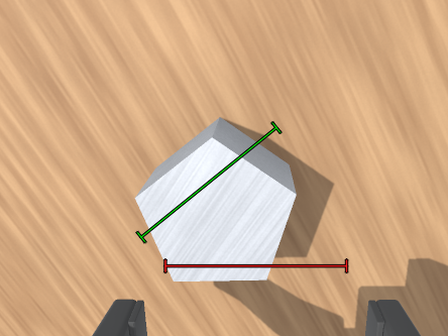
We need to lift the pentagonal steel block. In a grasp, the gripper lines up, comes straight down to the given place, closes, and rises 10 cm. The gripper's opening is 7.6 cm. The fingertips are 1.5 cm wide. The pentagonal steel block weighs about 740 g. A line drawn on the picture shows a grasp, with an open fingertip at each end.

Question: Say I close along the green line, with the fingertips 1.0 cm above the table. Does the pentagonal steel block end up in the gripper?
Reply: Yes
